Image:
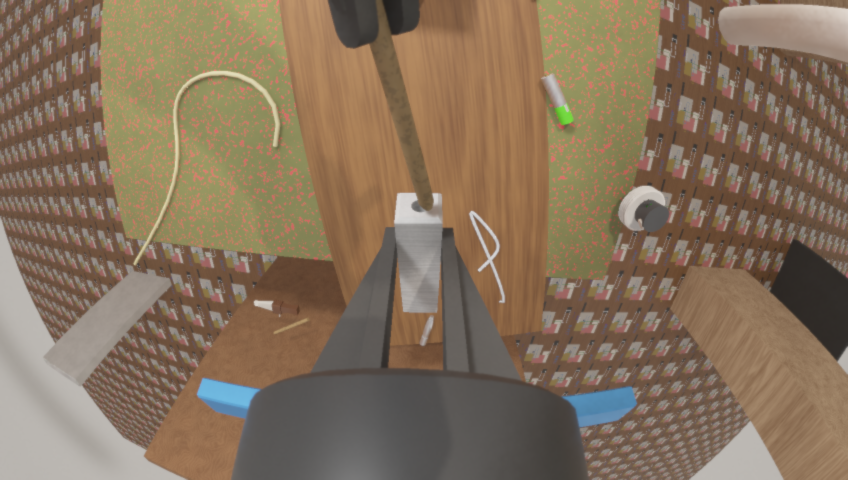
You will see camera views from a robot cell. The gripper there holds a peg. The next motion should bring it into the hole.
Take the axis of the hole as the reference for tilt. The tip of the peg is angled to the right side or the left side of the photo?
It is angled to the right side.

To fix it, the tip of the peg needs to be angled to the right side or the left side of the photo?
It needs to be angled to the left side.

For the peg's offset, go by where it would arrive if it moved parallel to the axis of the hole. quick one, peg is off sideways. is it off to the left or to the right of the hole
to the right

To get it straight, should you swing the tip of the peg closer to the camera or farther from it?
closer

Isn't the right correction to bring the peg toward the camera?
No
